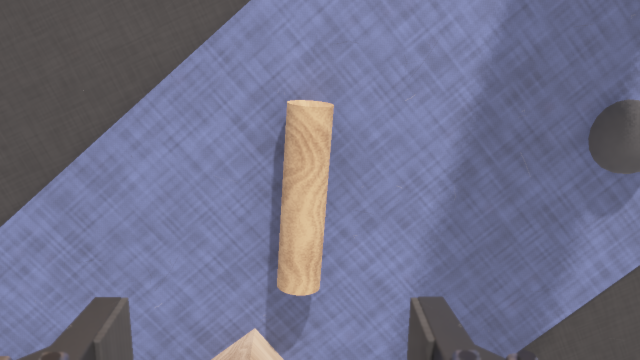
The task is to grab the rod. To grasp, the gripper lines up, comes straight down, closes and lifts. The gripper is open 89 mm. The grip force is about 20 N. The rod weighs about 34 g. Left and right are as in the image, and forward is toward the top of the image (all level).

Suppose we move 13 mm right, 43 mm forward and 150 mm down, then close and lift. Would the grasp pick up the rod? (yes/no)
yes

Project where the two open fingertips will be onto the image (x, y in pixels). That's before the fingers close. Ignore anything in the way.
(227, 119) and (385, 120)

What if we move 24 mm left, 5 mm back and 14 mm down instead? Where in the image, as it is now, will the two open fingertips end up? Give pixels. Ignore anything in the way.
(74, 321) and (332, 321)
